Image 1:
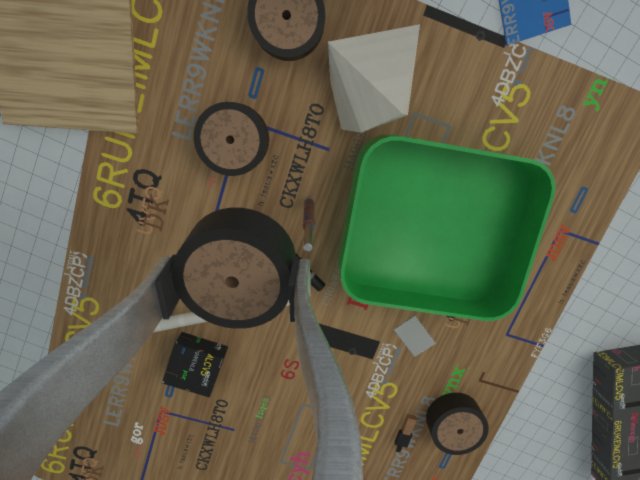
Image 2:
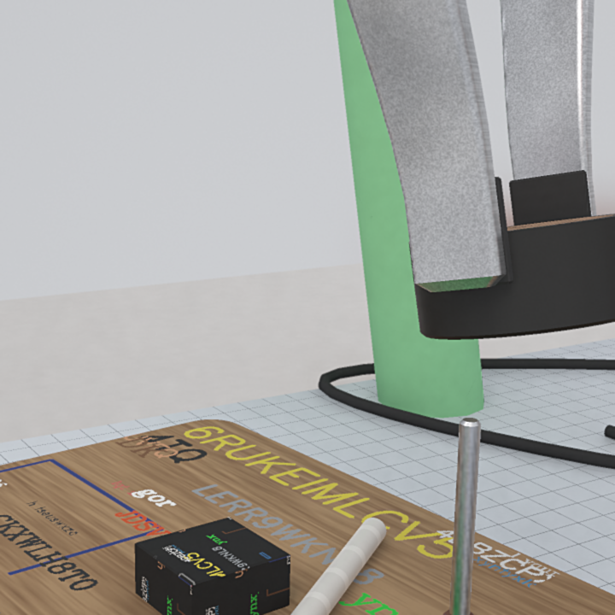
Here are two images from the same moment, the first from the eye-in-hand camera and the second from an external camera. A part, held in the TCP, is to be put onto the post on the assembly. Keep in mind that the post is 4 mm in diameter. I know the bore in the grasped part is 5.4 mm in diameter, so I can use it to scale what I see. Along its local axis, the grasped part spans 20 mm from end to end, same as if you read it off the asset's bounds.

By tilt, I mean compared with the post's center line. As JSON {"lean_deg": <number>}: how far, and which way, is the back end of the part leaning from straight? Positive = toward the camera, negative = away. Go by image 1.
{"lean_deg": -13}

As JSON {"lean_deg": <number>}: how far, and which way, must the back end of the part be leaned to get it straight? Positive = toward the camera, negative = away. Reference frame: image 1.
{"lean_deg": 13}

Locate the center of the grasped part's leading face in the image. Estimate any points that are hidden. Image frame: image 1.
(242, 256)

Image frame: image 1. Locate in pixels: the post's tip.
(307, 247)

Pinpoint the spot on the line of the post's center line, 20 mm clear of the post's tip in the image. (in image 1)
(307, 262)

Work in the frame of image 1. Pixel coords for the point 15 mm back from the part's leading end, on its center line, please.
(234, 275)

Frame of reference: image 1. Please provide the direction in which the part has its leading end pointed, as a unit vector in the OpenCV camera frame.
[0.02, -0.48, 0.88]

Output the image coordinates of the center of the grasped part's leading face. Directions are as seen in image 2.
(532, 322)

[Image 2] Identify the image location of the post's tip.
(470, 419)

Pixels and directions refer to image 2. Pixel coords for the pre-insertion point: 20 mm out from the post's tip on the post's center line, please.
(476, 315)

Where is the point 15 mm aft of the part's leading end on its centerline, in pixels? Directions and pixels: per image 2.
(523, 249)

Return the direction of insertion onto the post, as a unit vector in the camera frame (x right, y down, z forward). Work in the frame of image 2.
[-0.02, 0.97, 0.23]

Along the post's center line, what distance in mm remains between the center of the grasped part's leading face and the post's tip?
13.4 mm

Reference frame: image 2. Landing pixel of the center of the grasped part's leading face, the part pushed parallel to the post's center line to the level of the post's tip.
(528, 385)

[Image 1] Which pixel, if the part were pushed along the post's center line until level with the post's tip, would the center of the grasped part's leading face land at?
(246, 246)

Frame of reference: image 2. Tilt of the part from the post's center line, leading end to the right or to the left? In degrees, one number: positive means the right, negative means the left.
10

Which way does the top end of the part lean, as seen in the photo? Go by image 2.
Left

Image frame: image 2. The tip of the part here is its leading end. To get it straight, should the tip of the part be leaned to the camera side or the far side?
Lean it 8° to the far side.

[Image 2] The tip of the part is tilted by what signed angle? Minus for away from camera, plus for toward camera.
+8°

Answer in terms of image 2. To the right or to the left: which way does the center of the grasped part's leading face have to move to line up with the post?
left

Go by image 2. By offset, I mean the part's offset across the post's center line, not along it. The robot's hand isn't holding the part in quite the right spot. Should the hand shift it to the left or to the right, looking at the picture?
It should shift it to the left.
